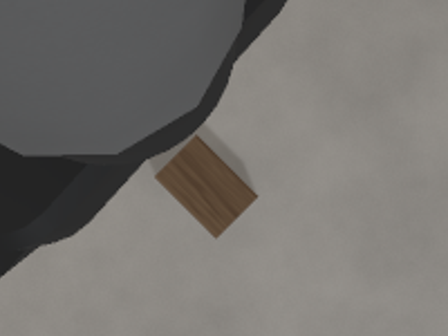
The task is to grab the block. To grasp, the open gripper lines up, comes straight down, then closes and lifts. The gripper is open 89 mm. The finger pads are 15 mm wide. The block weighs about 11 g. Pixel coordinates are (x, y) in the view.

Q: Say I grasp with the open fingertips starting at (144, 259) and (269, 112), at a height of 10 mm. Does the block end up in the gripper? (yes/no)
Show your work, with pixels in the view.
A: Way in: clear.
The fingers overlap it by 6 mm from their tips.
Width at the pads: 27 mm
Once gripped, the pads press on it head-on.
Weight: about 11 g
Center of mass: (206, 187), 0 mm horizontally from the middle of where it's gripped
The pads can hold that.
Answer: yes
